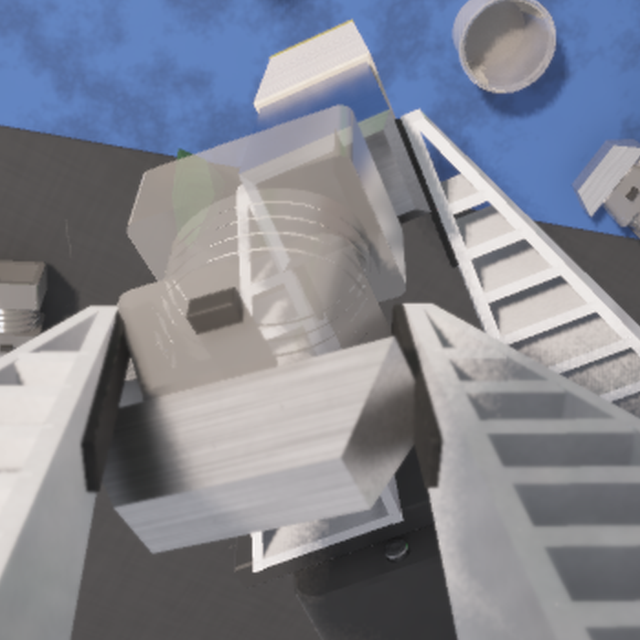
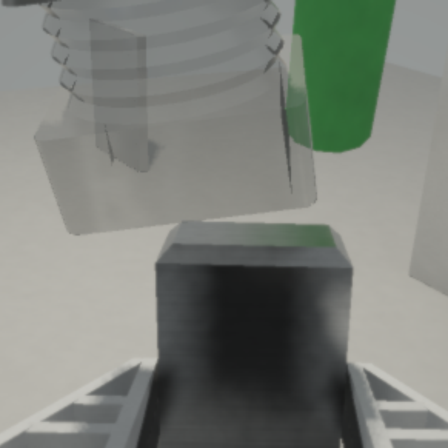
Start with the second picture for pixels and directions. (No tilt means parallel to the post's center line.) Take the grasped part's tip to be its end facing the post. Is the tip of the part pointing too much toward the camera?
No
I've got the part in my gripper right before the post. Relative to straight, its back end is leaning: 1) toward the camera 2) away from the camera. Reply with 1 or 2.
1
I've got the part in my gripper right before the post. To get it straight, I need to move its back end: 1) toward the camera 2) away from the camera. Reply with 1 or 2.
2
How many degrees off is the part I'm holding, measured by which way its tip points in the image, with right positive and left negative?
10°
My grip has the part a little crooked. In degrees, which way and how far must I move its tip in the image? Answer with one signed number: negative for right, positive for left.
10°
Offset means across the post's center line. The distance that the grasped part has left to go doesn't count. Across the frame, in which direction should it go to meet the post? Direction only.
right
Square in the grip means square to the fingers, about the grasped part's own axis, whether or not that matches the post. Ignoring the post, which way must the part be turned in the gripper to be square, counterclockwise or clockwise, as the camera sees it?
It must be turned clockwise in the gripper.
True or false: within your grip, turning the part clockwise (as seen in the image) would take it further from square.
False
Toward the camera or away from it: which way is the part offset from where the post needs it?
Away
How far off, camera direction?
4.2 mm too far from the camera.
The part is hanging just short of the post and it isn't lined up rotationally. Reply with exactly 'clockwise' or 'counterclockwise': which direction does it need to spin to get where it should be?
counterclockwise
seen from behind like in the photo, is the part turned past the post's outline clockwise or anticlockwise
clockwise
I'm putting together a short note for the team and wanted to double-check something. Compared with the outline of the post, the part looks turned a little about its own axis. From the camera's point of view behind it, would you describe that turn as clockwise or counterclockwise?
Clockwise
